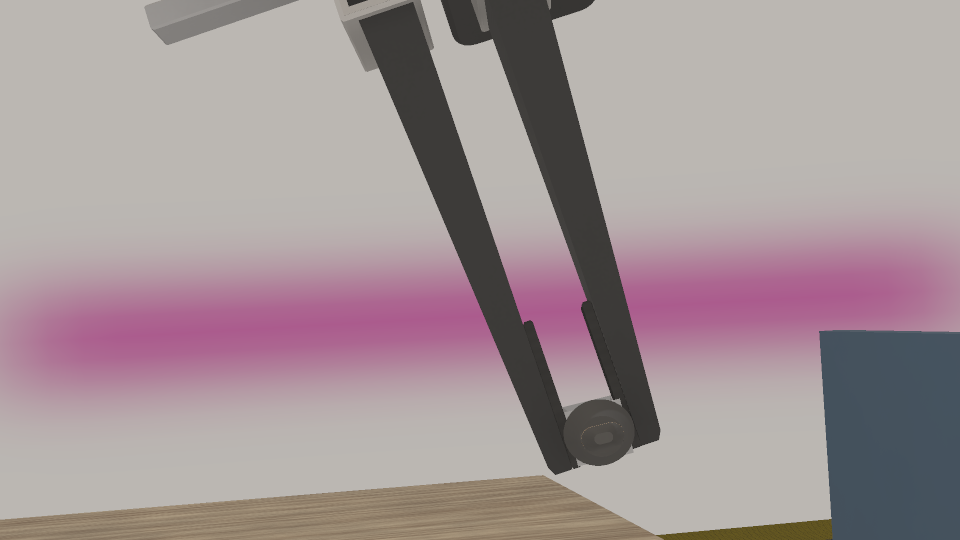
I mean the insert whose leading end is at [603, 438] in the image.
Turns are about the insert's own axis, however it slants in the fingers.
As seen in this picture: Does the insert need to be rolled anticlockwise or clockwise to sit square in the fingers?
anticlockwise
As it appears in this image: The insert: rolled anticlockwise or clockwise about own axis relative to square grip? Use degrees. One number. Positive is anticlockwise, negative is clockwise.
-5
